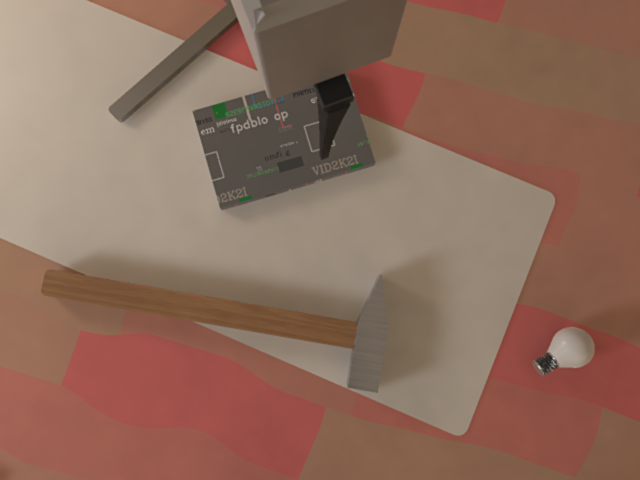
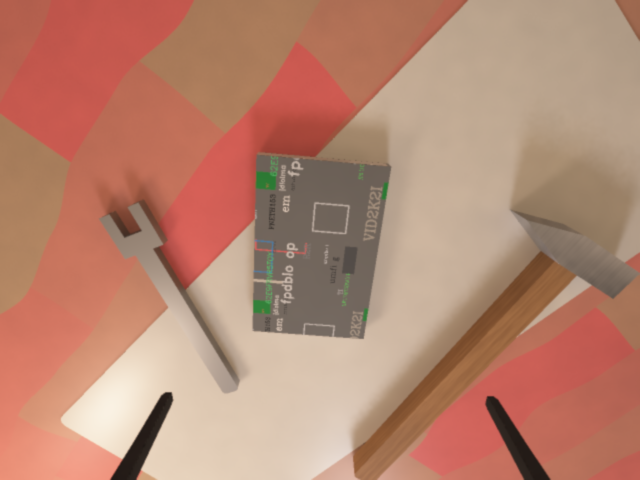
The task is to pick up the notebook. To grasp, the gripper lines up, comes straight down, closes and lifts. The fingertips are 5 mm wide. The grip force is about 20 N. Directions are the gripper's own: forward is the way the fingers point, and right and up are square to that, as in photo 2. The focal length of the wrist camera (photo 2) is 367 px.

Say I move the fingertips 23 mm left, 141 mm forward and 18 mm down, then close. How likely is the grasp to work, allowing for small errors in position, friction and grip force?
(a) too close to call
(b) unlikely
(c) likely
b

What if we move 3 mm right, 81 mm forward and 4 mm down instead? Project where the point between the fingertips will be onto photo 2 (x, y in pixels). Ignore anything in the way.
(332, 287)

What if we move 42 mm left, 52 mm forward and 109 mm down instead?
(249, 473)

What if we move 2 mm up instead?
(329, 393)

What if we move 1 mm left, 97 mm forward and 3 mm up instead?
(323, 260)

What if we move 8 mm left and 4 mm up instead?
(303, 389)

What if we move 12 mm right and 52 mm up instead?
(377, 251)

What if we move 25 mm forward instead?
(328, 347)
